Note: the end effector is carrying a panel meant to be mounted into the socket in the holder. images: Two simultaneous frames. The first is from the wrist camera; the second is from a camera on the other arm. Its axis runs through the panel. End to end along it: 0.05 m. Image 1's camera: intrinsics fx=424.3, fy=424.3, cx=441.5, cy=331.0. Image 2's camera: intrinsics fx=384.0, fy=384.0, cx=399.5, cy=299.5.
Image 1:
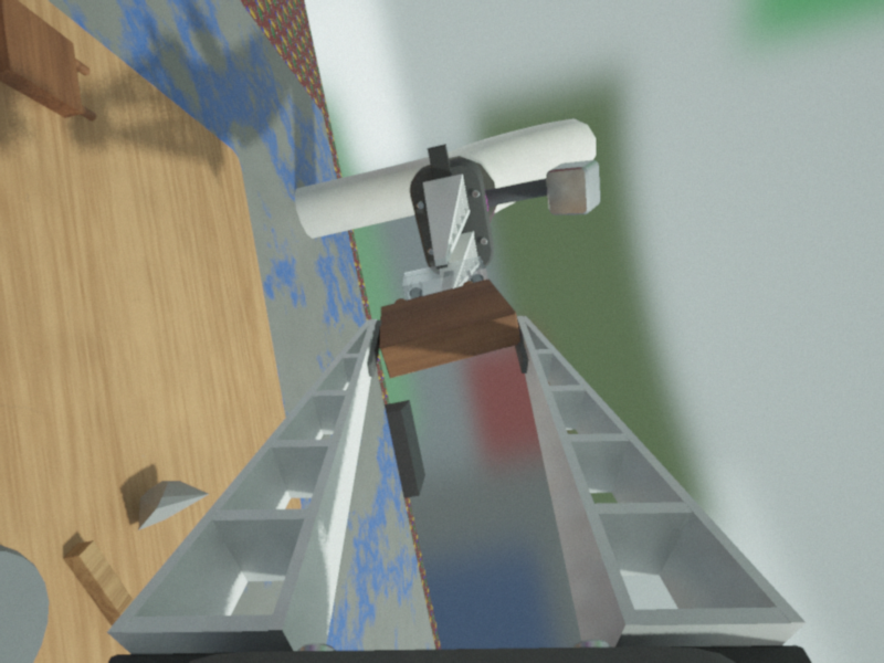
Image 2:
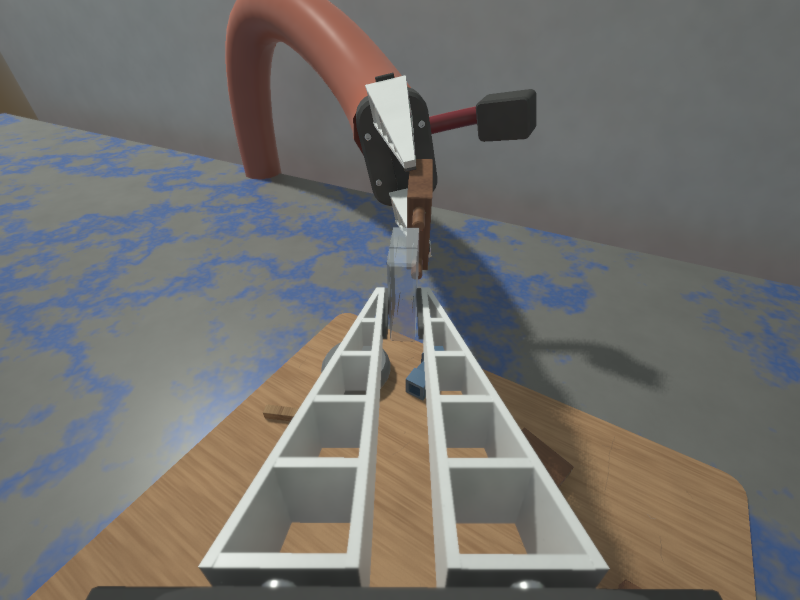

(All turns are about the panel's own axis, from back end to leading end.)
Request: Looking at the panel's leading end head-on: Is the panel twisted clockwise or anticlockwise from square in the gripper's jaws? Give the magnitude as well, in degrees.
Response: 11 degrees clockwise

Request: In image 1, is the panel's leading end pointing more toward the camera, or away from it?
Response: away
